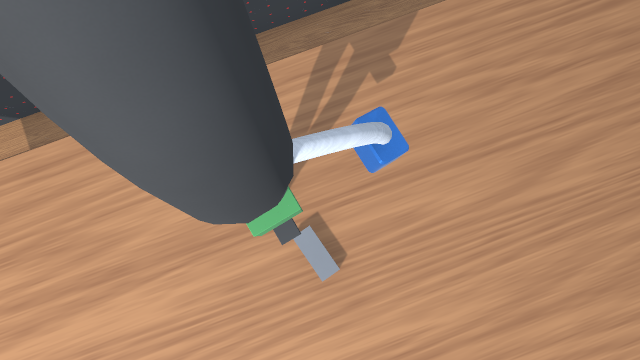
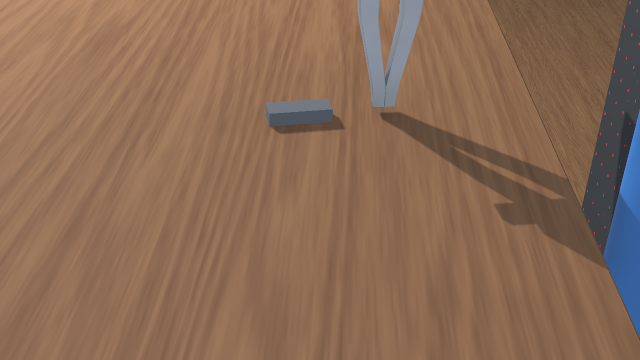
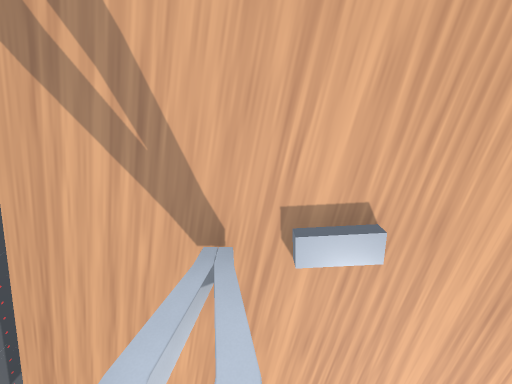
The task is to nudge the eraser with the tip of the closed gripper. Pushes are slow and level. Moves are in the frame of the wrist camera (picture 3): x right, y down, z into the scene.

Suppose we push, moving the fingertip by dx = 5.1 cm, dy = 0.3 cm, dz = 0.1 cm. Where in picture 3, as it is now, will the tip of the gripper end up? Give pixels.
(304, 261)

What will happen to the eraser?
It slides, and turns counterclockwise by about 5° (seen from above).
